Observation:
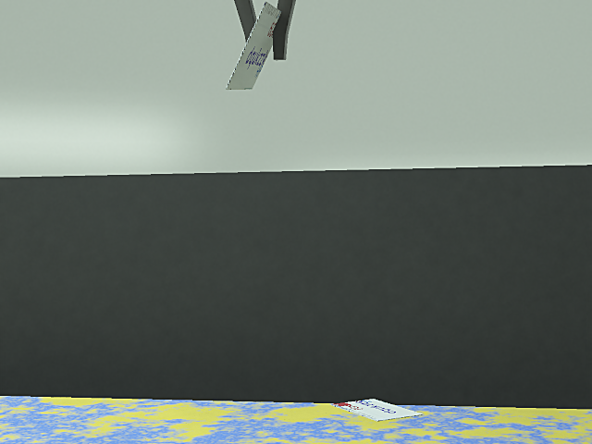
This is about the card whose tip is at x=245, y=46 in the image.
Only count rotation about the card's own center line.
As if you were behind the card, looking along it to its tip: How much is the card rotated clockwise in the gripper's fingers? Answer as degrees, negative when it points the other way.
-27.7
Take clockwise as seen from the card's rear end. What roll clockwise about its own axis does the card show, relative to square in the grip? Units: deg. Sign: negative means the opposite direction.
-27.7
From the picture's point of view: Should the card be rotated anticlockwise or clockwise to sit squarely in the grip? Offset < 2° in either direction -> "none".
Anticlockwise
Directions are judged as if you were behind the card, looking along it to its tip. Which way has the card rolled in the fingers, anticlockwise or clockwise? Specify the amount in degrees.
27.7° anticlockwise
